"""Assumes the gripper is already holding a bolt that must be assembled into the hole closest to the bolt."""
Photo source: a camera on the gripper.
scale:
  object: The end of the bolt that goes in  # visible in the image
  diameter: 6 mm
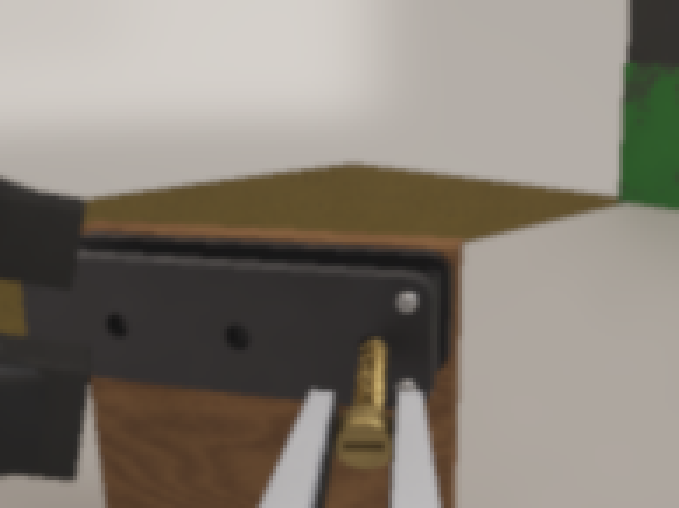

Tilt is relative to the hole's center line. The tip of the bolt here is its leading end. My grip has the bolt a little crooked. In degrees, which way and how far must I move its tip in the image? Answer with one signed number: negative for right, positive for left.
-10.6°
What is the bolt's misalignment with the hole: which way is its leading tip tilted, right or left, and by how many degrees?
Left, 10.6 degrees
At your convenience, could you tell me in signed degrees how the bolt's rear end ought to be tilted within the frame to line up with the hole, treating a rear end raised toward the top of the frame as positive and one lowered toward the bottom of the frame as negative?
+7.7°
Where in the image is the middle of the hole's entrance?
x=372, y=348
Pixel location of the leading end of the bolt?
x=374, y=352
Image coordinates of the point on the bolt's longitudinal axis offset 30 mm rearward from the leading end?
x=367, y=422
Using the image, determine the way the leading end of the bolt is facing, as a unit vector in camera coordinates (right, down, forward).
[0.00, -0.35, 0.94]
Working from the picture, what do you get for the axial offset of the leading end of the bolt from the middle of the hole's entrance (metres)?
0.0018 m
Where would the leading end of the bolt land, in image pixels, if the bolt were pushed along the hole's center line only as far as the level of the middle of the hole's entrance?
x=376, y=349
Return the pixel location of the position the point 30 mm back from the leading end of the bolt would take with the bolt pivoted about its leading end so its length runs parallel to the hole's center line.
x=337, y=402
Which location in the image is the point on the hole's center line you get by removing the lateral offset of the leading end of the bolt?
x=370, y=351
